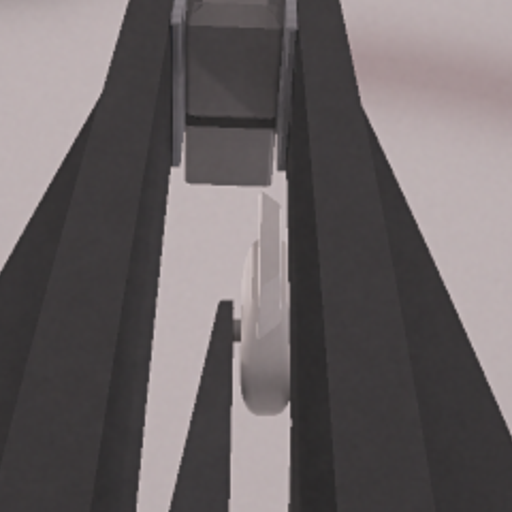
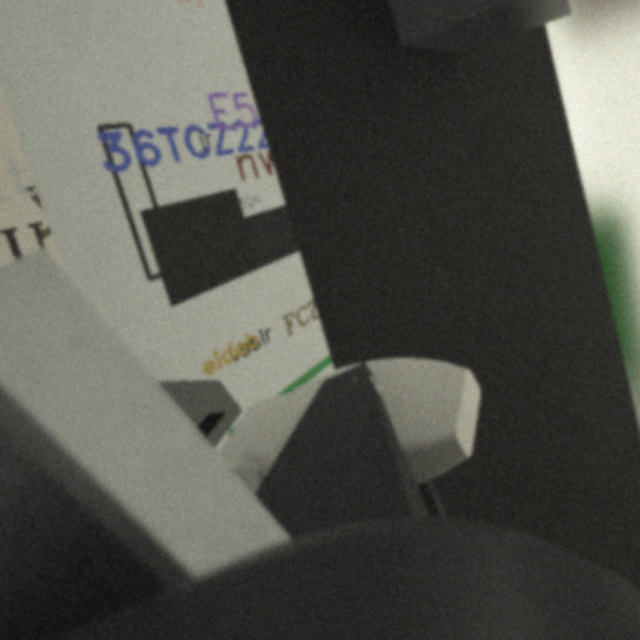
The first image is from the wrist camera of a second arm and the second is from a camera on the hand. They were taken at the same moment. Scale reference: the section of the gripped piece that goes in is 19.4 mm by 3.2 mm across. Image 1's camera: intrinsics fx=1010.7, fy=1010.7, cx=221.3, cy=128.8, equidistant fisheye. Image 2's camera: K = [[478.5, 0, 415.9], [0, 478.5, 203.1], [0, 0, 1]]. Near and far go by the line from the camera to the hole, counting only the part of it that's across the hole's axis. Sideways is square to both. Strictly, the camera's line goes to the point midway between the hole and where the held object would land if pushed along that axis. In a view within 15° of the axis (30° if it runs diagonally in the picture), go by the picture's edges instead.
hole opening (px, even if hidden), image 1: (230, 116)
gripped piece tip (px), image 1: (270, 237)
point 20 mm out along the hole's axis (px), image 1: (226, 228)
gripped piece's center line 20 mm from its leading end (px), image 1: (268, 315)
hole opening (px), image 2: (188, 449)
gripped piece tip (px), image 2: (236, 439)
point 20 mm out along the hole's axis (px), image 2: (258, 456)
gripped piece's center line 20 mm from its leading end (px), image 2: (329, 427)
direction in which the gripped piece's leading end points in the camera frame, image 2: [-0.87, 0.29, 0.40]
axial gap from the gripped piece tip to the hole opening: 20.2 mm
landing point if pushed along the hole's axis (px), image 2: (166, 433)
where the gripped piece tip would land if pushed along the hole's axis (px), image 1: (280, 124)
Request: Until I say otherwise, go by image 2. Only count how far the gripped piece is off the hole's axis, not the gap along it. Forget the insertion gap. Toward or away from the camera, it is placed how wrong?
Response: Too much toward the camera
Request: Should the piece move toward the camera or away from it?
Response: away
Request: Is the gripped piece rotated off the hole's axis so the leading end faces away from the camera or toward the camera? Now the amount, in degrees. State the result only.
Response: toward, 2°
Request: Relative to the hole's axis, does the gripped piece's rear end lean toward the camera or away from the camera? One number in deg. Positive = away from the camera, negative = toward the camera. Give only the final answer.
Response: 2
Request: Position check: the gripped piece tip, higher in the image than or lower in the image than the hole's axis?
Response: higher
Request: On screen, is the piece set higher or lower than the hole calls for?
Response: higher
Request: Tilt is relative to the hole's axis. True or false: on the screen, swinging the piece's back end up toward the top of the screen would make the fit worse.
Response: True
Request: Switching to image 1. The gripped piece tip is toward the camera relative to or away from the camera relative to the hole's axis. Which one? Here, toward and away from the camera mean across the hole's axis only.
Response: toward
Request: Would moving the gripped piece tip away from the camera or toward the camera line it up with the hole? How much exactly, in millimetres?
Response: away, 1.0 mm
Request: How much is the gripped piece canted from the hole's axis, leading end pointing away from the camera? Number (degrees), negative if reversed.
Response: -8
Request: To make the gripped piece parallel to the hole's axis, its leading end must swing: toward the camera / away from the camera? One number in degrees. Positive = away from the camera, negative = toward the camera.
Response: 8
